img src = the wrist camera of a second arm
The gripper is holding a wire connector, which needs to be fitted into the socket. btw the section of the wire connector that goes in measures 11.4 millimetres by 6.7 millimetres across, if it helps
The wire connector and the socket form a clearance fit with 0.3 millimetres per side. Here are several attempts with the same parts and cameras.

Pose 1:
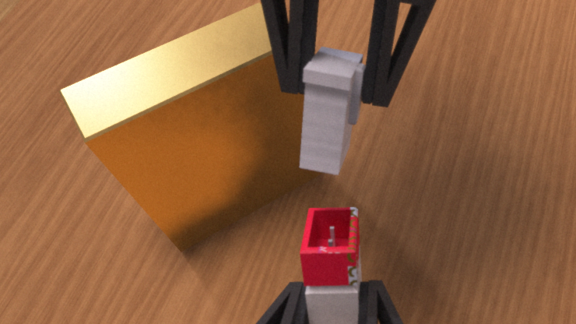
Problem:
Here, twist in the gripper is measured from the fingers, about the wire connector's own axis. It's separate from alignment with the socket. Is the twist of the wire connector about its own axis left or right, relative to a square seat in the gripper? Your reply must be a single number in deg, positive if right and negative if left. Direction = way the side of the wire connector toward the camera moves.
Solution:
-7

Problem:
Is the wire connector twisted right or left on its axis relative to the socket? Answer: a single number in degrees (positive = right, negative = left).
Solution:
-7
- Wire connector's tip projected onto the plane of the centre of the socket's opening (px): (330, 215)

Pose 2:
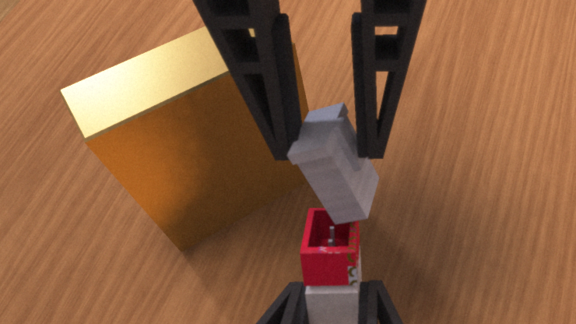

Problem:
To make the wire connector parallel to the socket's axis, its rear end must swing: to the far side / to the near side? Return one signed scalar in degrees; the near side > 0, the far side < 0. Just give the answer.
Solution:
-5

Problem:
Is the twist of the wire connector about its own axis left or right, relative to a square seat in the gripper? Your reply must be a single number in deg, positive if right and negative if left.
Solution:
-12

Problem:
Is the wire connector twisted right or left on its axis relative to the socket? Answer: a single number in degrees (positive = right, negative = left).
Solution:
-13
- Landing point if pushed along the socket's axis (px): (359, 212)

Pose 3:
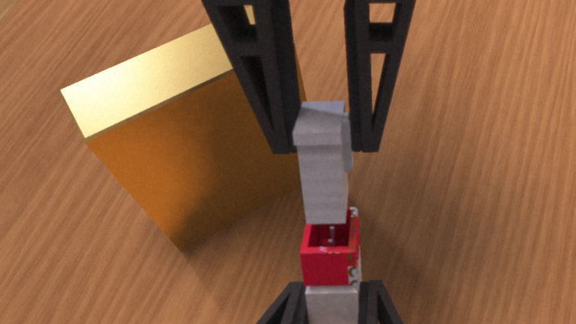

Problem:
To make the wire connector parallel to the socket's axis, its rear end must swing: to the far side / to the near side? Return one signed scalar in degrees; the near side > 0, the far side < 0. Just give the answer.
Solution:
0

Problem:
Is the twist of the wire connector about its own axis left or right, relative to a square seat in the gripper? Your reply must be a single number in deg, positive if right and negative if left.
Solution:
0

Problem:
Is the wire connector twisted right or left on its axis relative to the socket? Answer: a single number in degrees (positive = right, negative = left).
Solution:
0
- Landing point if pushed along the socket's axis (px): (330, 227)

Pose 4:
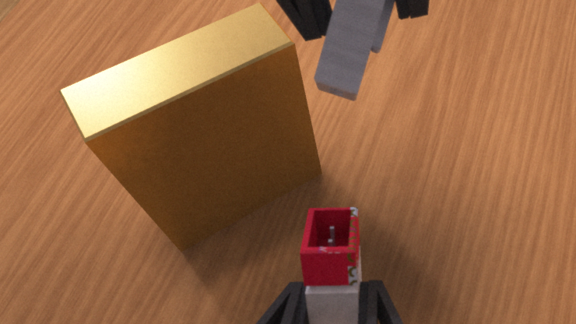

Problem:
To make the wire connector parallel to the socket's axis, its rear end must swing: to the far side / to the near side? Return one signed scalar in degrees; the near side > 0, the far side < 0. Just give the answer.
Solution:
26

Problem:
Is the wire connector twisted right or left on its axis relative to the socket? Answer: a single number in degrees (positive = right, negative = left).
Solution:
0
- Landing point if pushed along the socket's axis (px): (345, 226)

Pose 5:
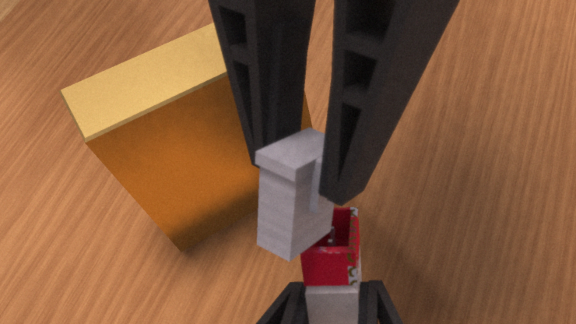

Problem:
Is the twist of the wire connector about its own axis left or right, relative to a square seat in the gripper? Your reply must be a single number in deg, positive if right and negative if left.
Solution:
0

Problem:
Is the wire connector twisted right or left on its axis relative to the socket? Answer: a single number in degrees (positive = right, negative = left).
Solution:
-30
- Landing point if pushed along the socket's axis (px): (296, 253)

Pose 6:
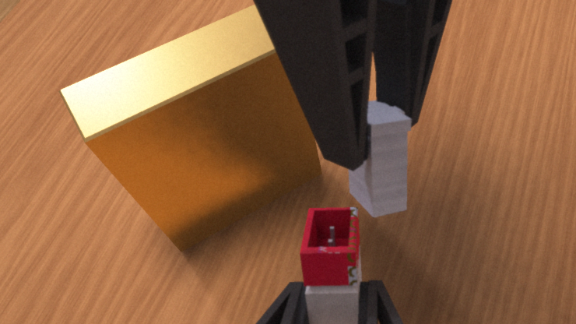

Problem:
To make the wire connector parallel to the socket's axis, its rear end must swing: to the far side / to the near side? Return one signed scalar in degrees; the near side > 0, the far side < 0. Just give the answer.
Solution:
6

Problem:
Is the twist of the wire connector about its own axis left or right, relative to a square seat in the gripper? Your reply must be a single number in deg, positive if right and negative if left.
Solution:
-29

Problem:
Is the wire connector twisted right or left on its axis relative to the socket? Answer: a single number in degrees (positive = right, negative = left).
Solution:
24
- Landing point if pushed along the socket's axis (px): (377, 215)

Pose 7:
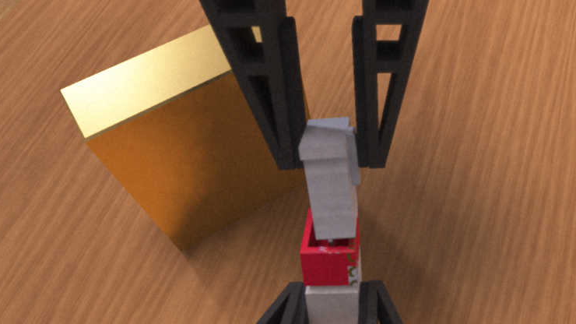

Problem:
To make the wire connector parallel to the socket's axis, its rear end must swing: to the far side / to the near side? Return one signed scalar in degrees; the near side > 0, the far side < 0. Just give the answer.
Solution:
4

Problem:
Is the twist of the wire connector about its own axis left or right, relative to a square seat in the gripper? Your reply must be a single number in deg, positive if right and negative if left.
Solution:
0

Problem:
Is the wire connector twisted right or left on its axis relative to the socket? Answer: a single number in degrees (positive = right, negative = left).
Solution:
0
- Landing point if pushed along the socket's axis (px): (339, 231)

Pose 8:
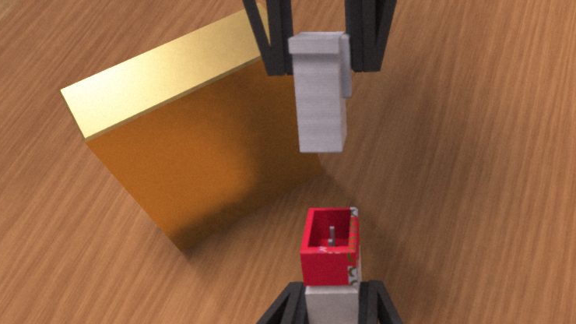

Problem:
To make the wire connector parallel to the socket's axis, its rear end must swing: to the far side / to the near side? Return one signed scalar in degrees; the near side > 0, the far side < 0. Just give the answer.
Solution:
10

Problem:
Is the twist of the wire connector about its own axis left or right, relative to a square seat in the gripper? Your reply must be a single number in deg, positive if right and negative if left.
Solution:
-13

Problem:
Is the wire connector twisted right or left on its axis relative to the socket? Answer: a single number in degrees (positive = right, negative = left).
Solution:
-1
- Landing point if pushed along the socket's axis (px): (331, 222)
